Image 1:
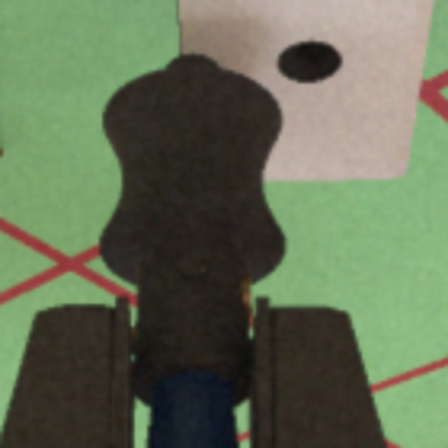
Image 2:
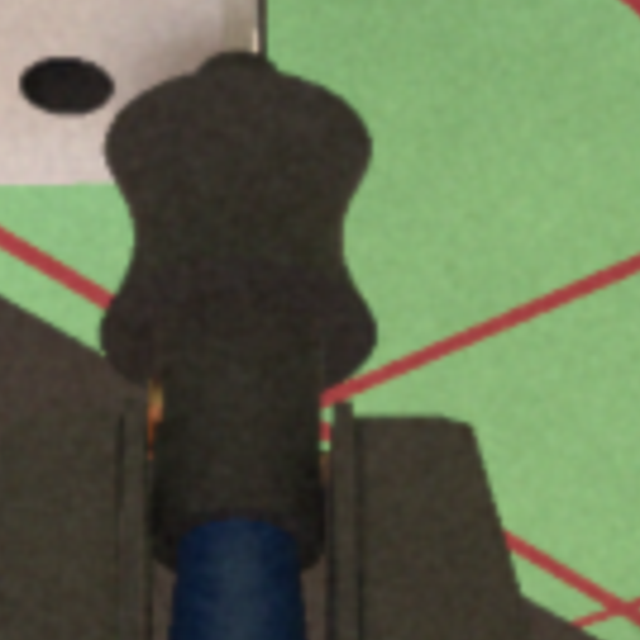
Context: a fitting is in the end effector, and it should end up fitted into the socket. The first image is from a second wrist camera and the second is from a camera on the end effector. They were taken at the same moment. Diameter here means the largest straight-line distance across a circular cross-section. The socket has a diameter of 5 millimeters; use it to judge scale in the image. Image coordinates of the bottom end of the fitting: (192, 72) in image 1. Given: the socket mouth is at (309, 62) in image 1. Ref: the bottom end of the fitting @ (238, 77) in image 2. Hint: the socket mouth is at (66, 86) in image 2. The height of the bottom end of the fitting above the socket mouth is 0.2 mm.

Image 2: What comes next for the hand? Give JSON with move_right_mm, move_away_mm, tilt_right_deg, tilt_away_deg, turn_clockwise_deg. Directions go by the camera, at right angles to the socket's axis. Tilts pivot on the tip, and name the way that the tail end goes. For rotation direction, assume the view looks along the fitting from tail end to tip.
{"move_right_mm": -8.8, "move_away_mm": 1.4, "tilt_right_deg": 0, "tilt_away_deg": 0, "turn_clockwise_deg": 0}
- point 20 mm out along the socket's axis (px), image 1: (318, 288)
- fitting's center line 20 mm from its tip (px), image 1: (192, 297)
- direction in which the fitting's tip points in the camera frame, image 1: [0.00, -0.90, 0.43]
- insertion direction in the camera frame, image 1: [0.00, -0.90, 0.43]
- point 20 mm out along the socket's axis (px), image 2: (53, 417)
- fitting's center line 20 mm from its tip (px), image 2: (237, 409)
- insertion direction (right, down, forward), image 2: [0.00, -0.90, 0.43]
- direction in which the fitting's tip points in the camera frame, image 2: [0.00, -0.90, 0.43]
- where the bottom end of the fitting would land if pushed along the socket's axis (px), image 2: (238, 74)
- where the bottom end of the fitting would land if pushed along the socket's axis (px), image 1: (192, 70)
